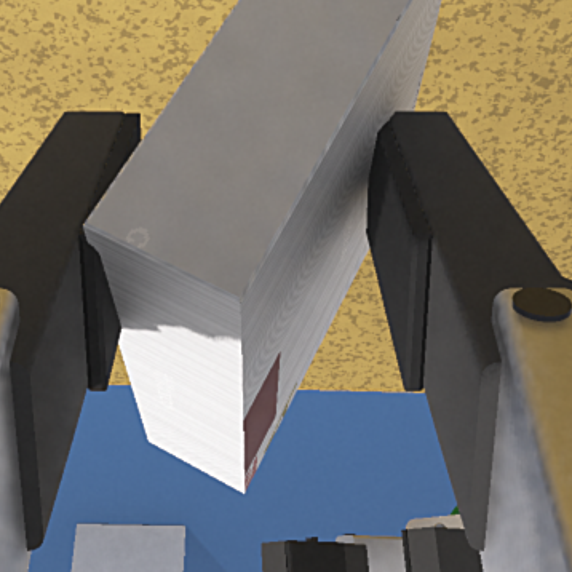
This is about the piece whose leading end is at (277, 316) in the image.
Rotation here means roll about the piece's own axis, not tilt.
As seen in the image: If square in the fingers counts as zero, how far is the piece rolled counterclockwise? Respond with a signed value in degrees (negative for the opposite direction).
-27.6
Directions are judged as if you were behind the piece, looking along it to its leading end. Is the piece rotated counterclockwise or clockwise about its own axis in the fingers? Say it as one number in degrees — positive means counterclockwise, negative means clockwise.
-27.6
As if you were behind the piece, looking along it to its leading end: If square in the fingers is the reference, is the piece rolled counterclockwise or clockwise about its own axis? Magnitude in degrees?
Clockwise, 27.6°
